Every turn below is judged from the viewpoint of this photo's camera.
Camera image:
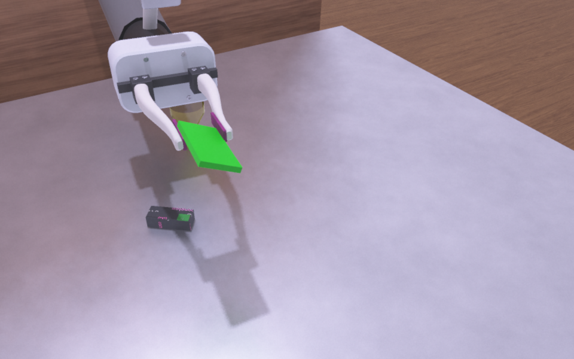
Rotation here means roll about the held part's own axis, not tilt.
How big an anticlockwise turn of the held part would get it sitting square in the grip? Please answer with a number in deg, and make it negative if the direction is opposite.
+24
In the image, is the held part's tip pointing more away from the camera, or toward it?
Toward
